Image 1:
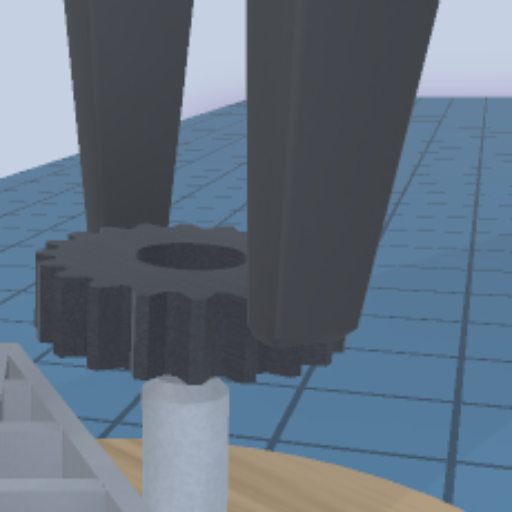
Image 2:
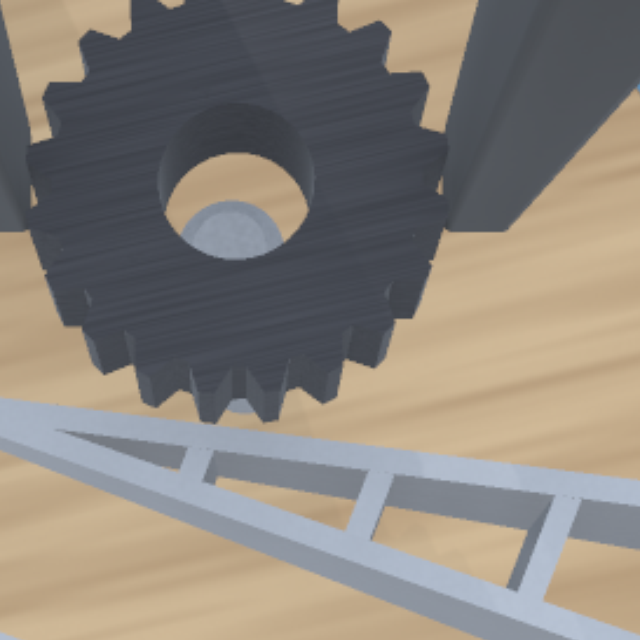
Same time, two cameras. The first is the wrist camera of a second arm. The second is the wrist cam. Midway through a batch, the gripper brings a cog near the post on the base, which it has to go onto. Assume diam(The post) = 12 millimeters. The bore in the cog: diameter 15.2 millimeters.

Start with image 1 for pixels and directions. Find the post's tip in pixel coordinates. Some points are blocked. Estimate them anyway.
(185, 375)

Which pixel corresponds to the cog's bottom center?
(187, 330)

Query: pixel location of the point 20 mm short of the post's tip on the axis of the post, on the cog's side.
(185, 231)

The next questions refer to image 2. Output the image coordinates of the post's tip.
(229, 248)

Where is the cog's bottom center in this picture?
(236, 226)

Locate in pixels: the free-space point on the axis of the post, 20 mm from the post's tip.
(218, 168)

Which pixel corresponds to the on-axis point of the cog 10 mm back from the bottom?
(236, 182)

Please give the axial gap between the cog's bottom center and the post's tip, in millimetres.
7 mm

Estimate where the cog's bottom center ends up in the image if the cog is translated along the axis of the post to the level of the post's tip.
(239, 250)

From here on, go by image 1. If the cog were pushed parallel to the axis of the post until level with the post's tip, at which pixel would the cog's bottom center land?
(187, 377)

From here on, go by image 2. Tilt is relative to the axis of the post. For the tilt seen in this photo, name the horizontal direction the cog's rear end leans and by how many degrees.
Right, 3°

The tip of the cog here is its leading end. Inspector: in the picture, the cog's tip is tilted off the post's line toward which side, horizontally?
Left

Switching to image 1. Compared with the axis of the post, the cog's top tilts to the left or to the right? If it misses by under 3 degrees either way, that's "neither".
neither

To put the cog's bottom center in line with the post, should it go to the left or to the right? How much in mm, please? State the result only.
0 mm

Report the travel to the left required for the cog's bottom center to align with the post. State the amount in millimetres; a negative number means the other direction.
0
